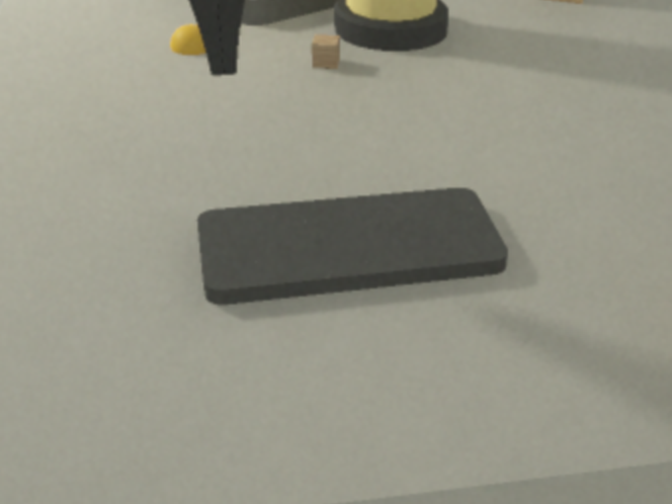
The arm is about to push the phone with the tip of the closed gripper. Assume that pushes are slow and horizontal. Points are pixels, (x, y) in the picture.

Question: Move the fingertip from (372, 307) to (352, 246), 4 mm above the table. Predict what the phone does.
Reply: It slides along with almost no turn.

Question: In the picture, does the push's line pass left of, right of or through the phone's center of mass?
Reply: Through it

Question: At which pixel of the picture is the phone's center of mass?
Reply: (350, 241)

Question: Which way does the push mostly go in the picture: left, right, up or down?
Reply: up
